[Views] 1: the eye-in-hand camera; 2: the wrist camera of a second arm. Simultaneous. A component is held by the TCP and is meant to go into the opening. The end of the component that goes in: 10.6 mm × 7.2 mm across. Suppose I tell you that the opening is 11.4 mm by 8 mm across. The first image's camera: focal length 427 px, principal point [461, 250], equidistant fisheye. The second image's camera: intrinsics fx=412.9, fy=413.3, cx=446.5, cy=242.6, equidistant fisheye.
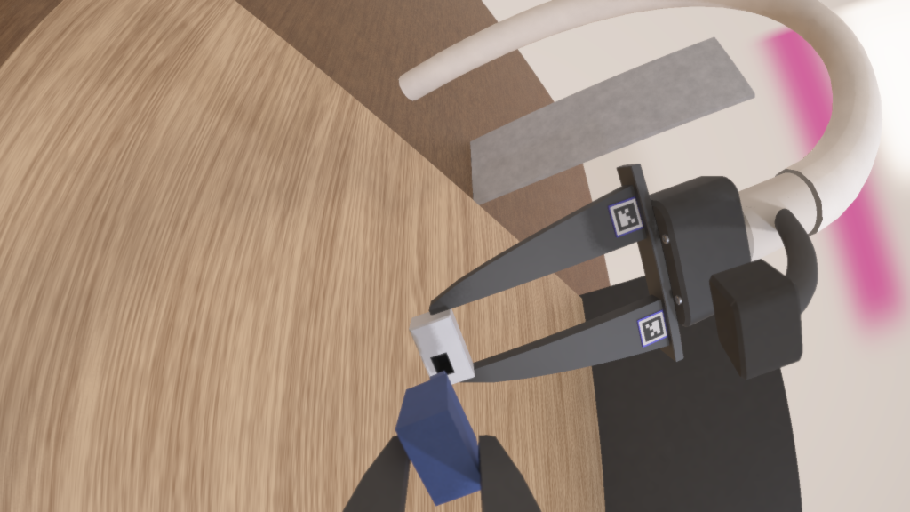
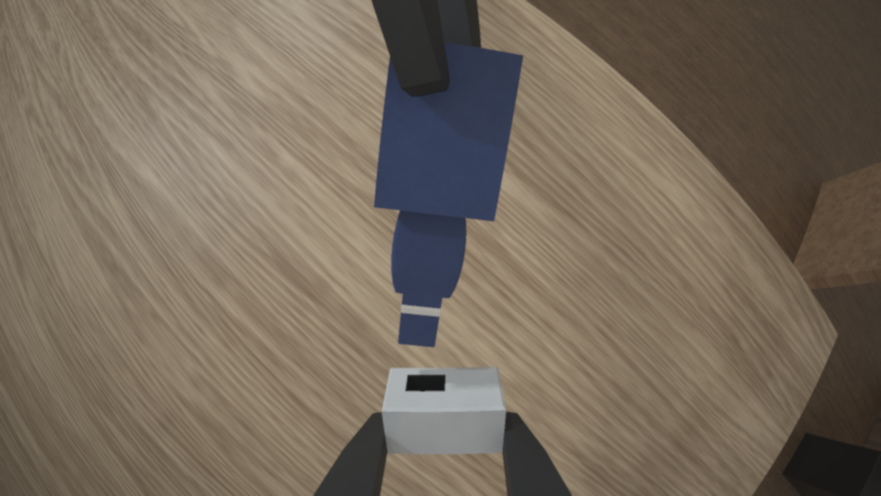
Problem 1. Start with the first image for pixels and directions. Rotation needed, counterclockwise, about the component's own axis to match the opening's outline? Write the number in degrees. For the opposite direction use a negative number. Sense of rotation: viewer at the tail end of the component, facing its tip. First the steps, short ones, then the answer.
Across its tip, its midline runs from [434, 386] to [448, 380]
Matched to the opening, that would run from [434, 385] to [448, 380]
So it's rolled about 2° counterclockwise
Answer: -2

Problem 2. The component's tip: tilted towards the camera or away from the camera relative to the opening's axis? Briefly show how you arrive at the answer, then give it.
If it were straight, the component would be seen about 27° from end-on
It's seen about 17° from end-on
Its tail end leans 27 - 17 = 10° towards the camera, so its tip points away from the camera
Answer: Away

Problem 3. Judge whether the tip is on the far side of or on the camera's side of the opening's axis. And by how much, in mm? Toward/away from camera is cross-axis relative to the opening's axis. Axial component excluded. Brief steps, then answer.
The first image: tip at [441, 383], opening at [442, 365]
The second image: tip at [416, 338], opening at [425, 382]
Let g be the gap along the axis, d the offset away from the first image's camera, and s the offset to the right in the first image
s ≈ -0.1 mm
In the first image it looks 8.5 mm out along the axis: 0.41 g + 0.91 d = 8.5
In the second image it looks 13.0 mm out along the axis: 0.79 g + 0.28 d - 0.54 s = 13.0
Solving: g = 15.6 mm, d = 2.3 mm
Answer: Far side, 2.3 mm

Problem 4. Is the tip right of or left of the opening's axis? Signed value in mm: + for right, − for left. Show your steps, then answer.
Tip at [441, 383], opening at [442, 365]
Gap along the axis ≈ 15.6 mm
Pushed straight in, it lands at [442, 369]
Its miss has a component of 0.3 px left
Scale that way ≈ 2.02 px/mm
Offset = 0.3 / 2.02 = 0.1 mm
Answer: -0.1

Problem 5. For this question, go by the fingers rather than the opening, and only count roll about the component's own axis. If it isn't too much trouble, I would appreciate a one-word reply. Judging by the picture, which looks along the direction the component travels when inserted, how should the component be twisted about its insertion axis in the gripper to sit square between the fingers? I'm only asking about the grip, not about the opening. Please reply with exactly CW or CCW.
CW

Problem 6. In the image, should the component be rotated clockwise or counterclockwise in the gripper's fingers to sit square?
clockwise
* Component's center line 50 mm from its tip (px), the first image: [441, 423]
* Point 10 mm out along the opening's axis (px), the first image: [442, 373]
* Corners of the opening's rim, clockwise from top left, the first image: [430, 358], [446, 352], [454, 372], [439, 377]
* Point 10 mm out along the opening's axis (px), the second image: [424, 356]
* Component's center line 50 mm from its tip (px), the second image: [438, 169]
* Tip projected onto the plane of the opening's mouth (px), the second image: [419, 380]

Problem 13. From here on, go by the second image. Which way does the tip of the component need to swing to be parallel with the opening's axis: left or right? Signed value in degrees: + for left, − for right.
-9

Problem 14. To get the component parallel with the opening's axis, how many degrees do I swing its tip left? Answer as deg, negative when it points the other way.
-9
